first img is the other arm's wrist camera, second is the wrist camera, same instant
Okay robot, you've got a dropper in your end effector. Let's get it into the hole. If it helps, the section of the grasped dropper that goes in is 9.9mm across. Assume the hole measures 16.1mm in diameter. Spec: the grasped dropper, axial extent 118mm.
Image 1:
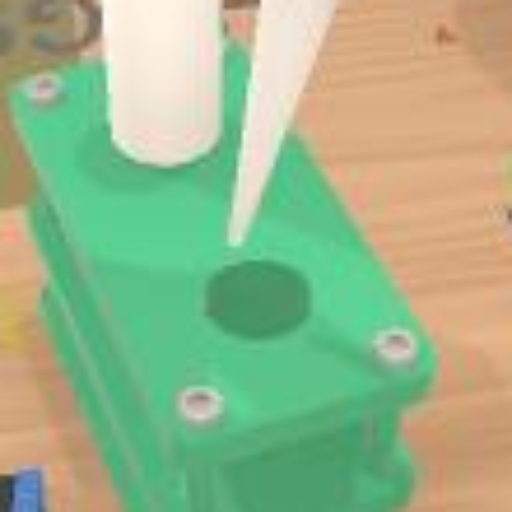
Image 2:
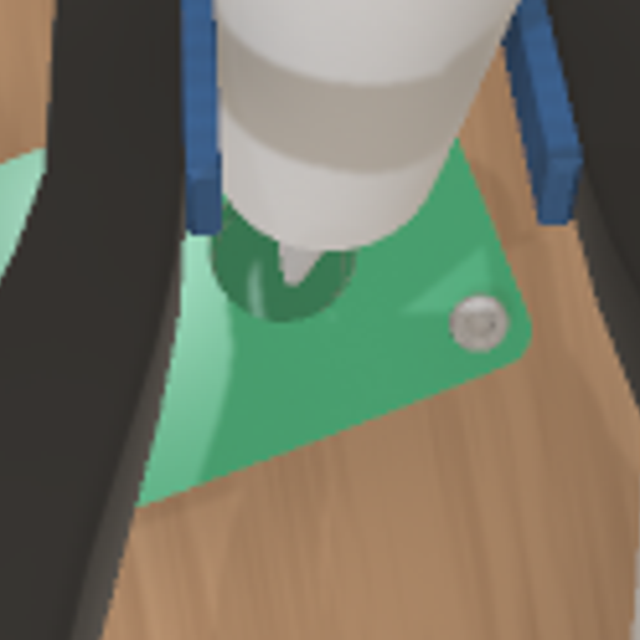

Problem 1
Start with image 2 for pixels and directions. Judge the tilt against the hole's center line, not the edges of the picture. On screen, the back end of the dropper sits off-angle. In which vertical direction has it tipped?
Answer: Up
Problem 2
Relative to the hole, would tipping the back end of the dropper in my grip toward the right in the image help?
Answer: No
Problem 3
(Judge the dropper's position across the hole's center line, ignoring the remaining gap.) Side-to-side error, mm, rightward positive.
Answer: 1 mm
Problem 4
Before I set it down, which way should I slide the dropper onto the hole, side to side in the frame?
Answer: Left
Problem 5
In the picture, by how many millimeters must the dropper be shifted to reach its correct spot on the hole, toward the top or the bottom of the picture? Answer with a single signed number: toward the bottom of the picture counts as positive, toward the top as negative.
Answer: -3 mm
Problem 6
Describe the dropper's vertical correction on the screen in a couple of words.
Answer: Move it up
